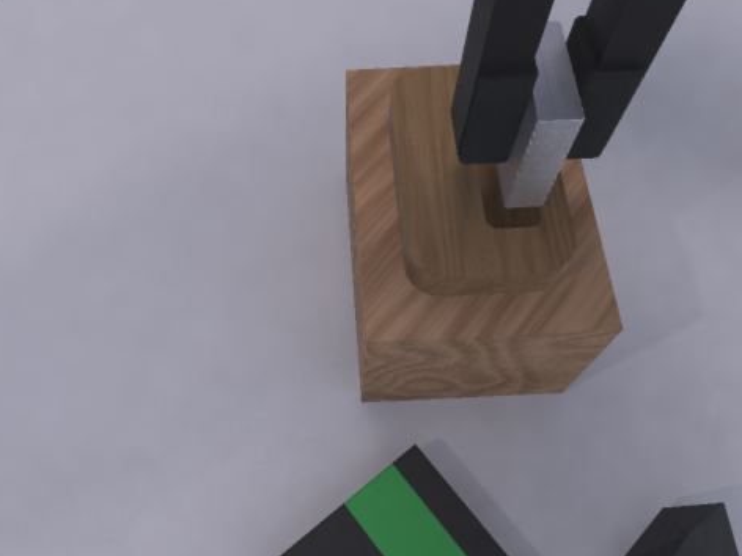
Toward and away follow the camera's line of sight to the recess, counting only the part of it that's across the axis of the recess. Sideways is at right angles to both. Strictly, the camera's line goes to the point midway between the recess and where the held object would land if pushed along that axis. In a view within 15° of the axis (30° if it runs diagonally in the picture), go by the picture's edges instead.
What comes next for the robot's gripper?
It's lined up and straight, so slide it straight in.
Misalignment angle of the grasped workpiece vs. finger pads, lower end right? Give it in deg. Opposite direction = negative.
0
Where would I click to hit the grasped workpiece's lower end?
(514,161)
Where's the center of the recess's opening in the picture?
(505,175)
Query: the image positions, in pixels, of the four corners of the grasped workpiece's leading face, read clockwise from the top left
(488,119), (524,117), (543,206), (504,208)
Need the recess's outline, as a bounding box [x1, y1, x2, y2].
[469, 124, 543, 229]
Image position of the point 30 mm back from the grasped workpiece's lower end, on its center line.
(548,73)
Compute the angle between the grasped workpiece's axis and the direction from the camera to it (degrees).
35 deg
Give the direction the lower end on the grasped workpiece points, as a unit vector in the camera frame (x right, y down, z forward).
[0.03, 0.47, 0.88]
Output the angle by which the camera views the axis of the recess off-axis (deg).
34 deg
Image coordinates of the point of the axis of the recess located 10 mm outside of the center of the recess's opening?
(514,150)
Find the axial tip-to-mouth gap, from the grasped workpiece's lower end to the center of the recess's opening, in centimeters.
0.6 cm
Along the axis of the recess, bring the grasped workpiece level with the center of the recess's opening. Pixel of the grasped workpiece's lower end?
(509,176)
